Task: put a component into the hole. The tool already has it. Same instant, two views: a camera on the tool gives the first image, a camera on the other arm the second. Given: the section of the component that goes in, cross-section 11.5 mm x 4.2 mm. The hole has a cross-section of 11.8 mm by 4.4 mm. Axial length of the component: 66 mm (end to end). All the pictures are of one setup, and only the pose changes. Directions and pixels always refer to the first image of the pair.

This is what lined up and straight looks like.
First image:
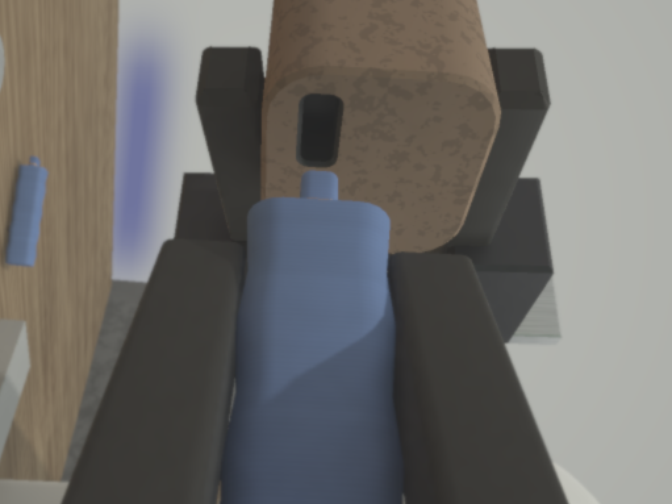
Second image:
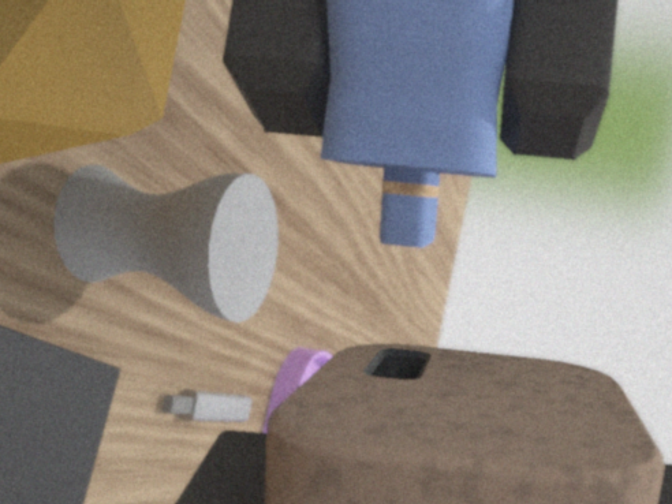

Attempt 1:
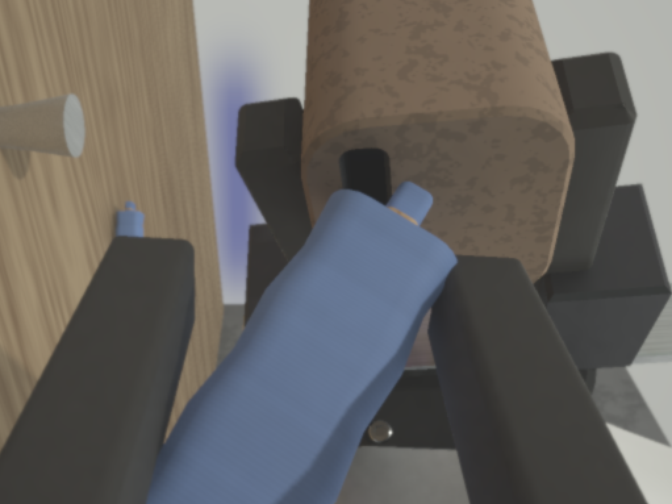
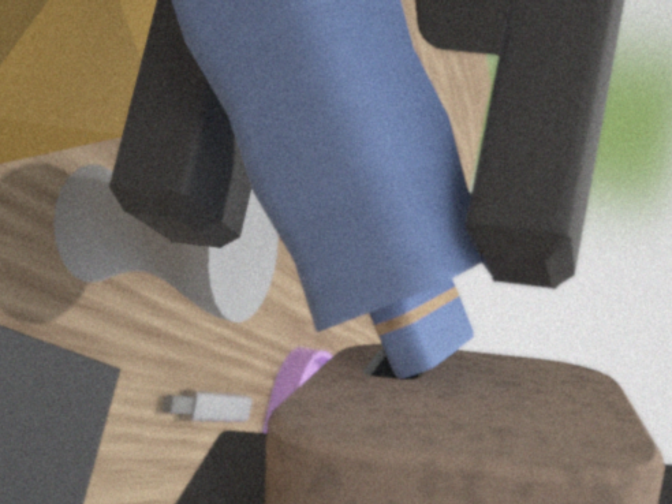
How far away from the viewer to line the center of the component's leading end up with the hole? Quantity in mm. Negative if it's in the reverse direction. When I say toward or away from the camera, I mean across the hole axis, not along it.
-2.7
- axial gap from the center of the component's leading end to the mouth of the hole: 1.7 mm
